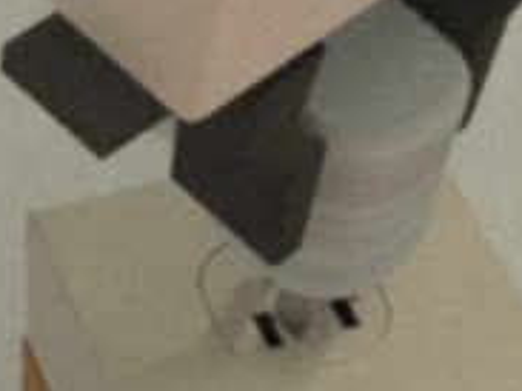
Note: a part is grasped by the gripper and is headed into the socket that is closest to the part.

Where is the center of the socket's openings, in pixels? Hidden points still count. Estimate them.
x=294, y=297

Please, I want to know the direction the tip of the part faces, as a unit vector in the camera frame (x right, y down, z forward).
[-0.21, 0.63, 0.75]

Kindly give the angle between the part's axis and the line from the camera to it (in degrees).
37°

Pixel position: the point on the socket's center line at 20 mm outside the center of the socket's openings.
x=300, y=209

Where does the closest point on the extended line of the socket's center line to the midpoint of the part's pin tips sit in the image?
x=294, y=291

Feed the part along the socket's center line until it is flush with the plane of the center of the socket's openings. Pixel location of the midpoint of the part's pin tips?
x=292, y=293

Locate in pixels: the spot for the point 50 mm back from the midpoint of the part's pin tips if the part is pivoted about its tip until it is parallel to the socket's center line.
x=310, y=57

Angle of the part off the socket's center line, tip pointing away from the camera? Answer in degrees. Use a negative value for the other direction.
5

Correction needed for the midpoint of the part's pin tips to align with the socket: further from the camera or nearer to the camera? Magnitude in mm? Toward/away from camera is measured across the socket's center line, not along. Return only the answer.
nearer, 0.8 mm

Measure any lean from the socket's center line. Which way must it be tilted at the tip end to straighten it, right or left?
right

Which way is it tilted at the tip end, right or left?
left

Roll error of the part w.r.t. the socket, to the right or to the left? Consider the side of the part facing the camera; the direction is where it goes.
right

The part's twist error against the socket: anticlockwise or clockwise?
The twist error is anticlockwise.

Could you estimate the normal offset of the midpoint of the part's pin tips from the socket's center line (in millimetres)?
0.9 mm
